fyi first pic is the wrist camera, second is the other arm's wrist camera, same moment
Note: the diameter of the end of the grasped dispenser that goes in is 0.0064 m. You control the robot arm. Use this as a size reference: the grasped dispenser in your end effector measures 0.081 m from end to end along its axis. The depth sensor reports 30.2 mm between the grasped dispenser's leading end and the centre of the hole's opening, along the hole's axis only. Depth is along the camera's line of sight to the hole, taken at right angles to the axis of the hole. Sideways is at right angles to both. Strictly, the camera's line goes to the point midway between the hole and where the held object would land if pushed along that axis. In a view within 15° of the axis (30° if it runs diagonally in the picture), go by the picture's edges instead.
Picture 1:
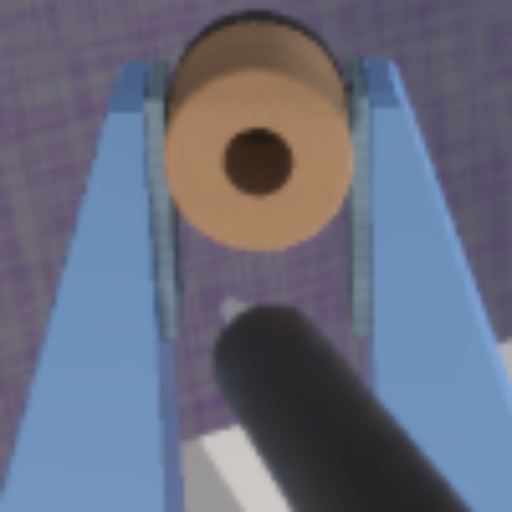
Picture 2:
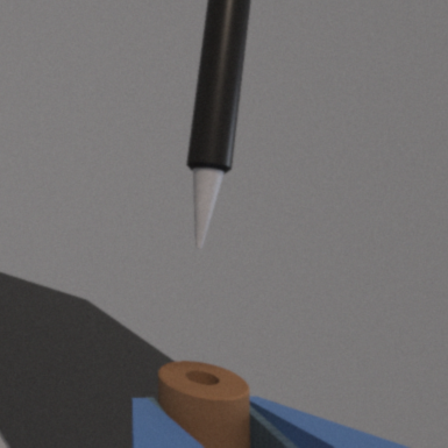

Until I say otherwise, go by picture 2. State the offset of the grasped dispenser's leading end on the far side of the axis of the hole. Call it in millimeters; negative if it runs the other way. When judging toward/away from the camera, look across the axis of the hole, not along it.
-4
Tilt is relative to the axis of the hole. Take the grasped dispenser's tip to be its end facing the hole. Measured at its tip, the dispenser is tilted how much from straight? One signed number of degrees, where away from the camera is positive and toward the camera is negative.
-12°
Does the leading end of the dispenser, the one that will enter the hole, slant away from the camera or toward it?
toward
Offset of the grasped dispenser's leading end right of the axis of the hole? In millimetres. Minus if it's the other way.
-1
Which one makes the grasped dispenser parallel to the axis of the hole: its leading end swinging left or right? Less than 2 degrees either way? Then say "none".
Right
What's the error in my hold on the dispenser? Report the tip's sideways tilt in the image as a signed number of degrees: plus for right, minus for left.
-6°
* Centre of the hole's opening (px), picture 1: (258, 162)
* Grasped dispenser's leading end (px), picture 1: (230, 305)
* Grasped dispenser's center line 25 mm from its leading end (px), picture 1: (286, 383)
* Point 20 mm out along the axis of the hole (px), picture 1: (257, 229)
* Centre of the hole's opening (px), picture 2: (202, 377)
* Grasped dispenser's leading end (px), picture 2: (198, 248)
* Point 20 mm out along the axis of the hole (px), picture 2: (202, 290)
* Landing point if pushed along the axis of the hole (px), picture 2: (198, 384)
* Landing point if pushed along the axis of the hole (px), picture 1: (235, 194)
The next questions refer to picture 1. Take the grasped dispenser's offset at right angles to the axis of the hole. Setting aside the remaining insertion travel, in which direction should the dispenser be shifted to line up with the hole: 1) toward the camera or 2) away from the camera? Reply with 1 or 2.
1
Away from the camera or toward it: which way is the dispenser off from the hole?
away
